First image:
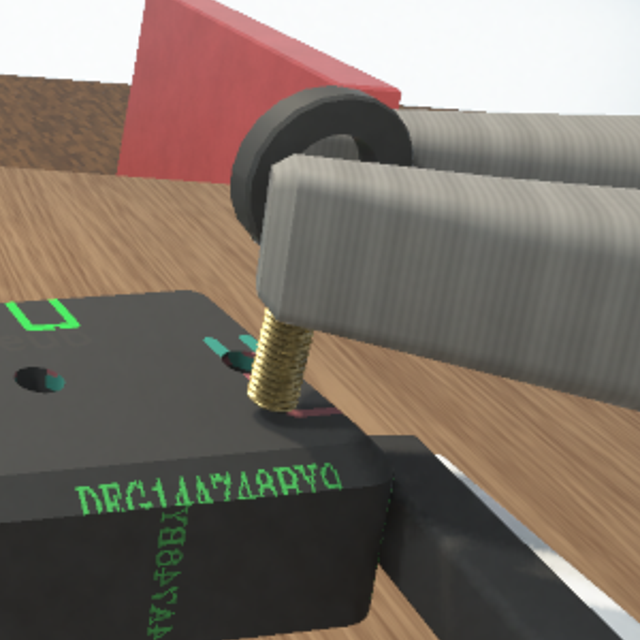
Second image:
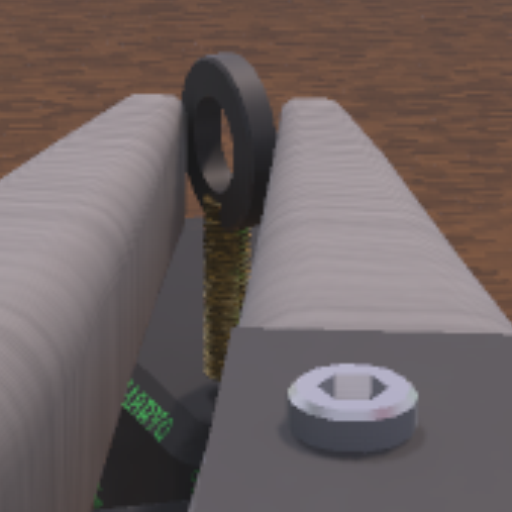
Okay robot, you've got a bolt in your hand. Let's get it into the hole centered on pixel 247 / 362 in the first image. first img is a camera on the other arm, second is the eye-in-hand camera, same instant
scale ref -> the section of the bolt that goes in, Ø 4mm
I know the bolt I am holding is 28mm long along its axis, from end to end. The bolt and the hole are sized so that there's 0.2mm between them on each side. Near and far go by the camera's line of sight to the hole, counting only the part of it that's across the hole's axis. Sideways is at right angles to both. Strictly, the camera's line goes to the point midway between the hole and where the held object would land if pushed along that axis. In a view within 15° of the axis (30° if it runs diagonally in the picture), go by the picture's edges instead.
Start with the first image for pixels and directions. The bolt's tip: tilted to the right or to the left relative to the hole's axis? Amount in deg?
left, 4°
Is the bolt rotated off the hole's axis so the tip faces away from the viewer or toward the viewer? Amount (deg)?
0°
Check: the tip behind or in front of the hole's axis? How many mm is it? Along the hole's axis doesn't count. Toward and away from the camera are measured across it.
in front, 8.7 mm
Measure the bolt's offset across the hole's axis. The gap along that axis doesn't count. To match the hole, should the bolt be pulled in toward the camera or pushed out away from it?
Pushed out
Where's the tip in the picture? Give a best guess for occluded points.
(271, 400)
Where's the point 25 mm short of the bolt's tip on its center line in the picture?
(334, 121)
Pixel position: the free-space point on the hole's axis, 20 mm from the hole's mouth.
(275, 158)
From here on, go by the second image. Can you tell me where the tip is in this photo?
(227, 371)
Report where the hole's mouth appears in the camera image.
(332, 384)
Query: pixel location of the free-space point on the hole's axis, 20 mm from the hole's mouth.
(338, 158)
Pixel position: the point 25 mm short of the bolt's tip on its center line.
(226, 88)
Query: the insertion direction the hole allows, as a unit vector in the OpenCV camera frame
[-0.03, 0.98, 0.21]
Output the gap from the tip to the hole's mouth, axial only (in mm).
1.5 mm
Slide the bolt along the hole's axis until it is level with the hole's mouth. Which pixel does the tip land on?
(226, 388)
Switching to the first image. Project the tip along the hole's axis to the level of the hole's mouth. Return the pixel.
(269, 415)
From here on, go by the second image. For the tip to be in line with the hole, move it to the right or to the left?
right
